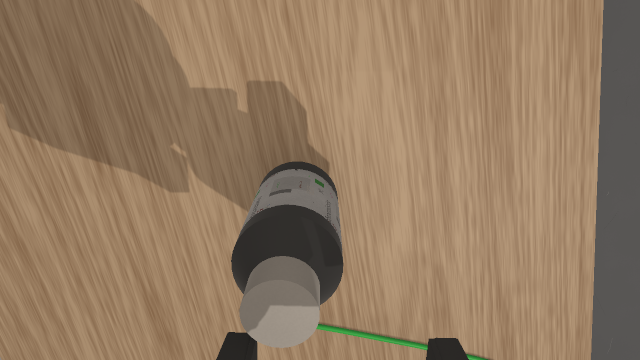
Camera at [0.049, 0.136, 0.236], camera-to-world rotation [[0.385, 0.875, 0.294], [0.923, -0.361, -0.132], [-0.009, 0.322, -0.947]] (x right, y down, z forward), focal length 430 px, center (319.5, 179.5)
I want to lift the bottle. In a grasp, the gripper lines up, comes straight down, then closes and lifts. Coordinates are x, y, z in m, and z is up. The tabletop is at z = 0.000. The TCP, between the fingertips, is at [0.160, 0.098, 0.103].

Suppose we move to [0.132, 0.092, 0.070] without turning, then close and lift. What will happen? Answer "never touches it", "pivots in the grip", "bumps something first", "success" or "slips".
success

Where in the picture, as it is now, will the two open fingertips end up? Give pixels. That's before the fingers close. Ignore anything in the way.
[229, 256] and [376, 260]

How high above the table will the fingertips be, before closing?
0.070 m

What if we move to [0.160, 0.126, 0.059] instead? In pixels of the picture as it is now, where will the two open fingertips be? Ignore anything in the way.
[325, 269] and [461, 273]

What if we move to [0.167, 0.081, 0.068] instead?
[243, 324] and [379, 328]

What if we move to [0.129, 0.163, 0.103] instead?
[394, 226] and [582, 231]

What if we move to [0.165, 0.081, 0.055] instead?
[246, 304] and [375, 307]
